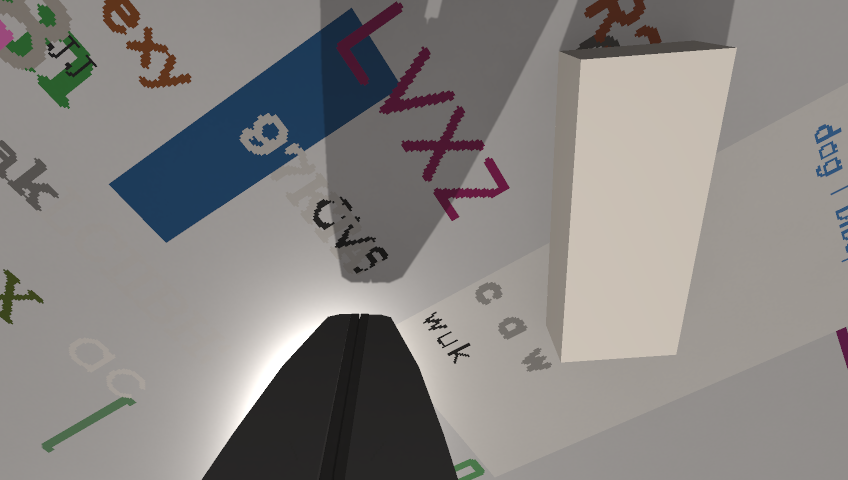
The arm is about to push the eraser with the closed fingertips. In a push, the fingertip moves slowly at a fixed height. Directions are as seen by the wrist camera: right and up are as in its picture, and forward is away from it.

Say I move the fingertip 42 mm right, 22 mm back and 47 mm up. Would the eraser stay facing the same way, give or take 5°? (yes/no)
no

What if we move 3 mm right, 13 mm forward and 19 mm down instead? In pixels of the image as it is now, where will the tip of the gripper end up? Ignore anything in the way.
[381, 396]
